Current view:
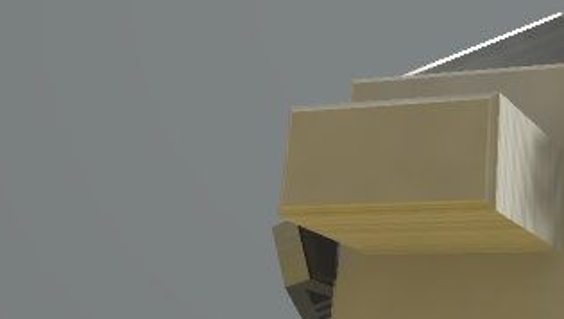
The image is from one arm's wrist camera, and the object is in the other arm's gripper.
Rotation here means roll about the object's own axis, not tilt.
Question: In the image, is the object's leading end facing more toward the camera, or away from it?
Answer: Toward
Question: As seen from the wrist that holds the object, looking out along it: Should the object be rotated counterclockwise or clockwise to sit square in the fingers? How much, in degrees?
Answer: Clockwise, 19.0 degrees
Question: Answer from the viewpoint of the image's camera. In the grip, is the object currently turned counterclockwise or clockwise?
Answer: Clockwise
